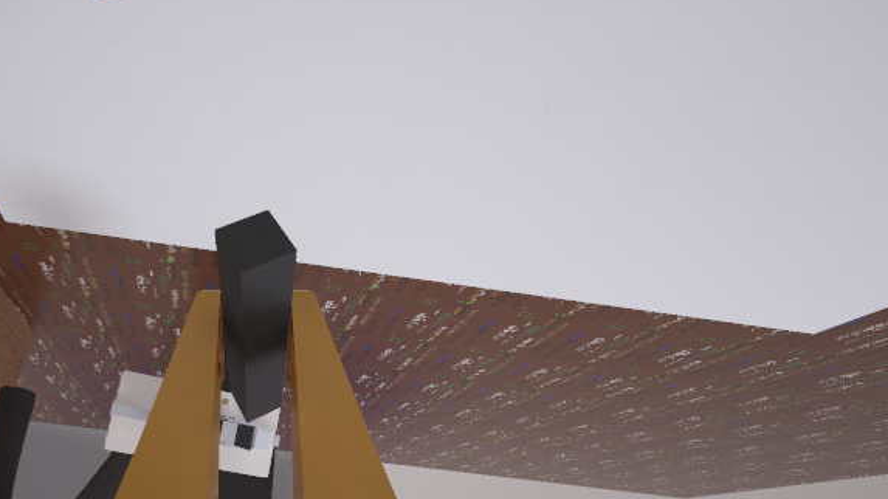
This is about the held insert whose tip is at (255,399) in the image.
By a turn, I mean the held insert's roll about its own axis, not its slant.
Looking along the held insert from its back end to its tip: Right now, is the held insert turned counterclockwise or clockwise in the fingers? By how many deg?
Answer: 27 degrees counterclockwise
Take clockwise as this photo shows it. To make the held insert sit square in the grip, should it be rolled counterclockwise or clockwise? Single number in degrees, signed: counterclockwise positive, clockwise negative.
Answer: -27
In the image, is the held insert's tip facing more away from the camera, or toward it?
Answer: away
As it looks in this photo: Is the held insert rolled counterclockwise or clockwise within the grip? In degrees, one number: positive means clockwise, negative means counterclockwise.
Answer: -27
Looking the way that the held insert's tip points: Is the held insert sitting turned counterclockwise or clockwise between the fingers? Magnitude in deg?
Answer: 27 degrees counterclockwise
